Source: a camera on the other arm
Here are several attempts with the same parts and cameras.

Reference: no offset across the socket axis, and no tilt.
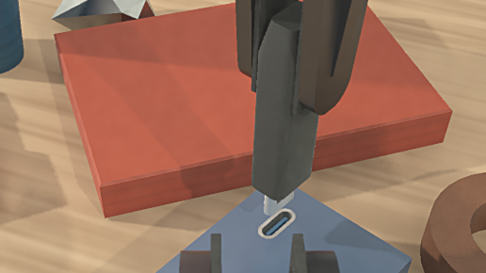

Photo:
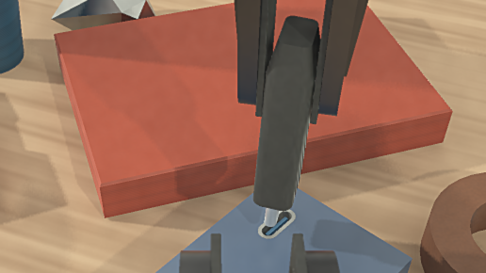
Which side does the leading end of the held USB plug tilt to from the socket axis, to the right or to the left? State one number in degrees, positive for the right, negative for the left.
-2

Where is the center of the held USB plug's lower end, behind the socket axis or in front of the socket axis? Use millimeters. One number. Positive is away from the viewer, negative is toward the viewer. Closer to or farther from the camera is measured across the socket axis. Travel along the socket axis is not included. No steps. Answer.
-1.2

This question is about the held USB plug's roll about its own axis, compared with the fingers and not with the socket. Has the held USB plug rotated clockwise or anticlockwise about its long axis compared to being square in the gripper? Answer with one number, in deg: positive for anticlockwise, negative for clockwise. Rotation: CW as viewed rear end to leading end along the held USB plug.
-3
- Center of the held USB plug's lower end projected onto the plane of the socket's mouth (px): (271, 227)

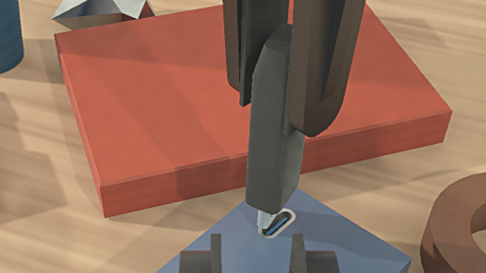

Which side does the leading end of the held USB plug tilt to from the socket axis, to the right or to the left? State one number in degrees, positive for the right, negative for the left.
-1

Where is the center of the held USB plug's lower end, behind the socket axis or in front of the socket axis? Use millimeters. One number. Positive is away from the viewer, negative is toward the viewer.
+0.6

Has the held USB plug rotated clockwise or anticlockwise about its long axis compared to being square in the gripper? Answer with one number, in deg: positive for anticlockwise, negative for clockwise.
+18
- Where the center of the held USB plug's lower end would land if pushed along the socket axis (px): (269, 220)

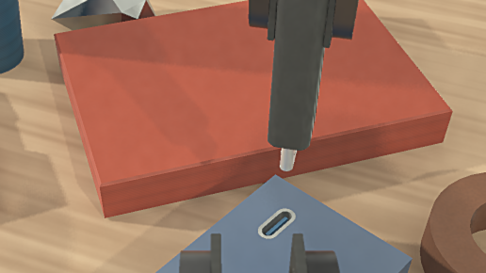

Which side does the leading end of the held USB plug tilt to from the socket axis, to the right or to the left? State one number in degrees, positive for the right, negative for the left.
0

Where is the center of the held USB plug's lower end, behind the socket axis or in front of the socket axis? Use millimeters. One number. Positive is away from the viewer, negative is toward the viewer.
+1.8
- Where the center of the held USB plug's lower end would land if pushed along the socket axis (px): (282, 217)

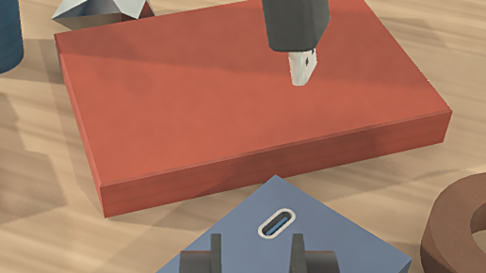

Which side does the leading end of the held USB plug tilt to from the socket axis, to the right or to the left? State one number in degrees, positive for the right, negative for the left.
+12

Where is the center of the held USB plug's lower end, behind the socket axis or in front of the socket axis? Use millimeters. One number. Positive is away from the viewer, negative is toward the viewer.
-2.8
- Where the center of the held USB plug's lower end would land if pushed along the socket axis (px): (286, 234)

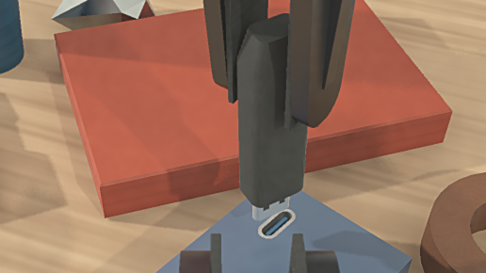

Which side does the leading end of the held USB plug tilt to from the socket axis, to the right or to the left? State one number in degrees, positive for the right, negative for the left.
+2

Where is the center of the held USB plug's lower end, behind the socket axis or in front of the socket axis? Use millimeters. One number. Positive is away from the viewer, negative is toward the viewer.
-2.3

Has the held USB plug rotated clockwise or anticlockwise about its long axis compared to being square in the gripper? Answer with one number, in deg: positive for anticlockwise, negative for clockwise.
-25
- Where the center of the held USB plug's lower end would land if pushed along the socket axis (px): (269, 230)

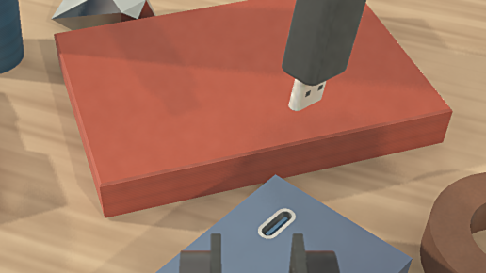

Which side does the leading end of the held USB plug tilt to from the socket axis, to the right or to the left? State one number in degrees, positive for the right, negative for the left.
-7

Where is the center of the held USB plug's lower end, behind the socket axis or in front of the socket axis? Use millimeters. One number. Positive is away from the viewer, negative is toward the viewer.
+3.9
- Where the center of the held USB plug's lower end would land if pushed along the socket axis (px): (291, 211)

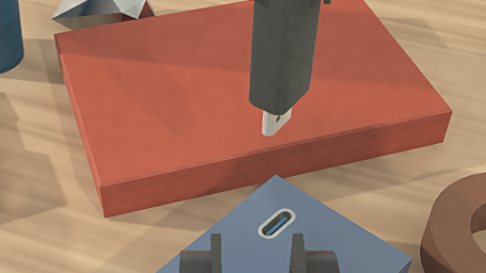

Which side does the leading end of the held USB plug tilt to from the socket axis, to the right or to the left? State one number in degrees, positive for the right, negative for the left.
0

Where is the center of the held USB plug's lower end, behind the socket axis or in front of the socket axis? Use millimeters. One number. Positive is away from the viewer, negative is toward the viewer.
+5.0
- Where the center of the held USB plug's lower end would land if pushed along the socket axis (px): (269, 205)
